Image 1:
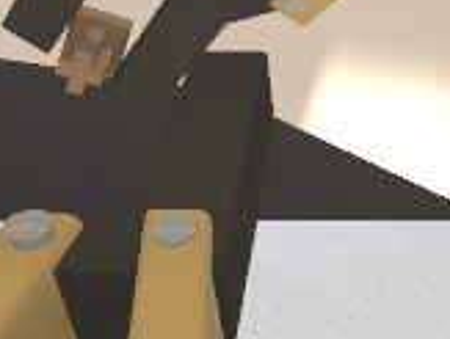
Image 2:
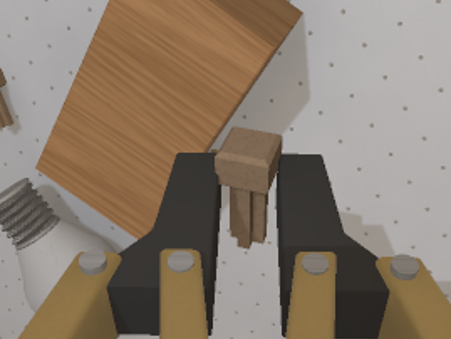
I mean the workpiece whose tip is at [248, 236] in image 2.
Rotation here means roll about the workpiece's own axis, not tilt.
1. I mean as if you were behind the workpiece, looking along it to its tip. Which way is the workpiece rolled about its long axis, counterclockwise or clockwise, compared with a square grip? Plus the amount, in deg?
clockwise, 16°
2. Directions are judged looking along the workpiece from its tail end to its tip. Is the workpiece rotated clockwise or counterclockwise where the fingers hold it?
clockwise
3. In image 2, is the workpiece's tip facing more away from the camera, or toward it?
away
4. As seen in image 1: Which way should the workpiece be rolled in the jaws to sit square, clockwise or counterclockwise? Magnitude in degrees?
clockwise, 16°
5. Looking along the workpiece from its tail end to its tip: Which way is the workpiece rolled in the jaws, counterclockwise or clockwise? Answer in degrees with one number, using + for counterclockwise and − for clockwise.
-16
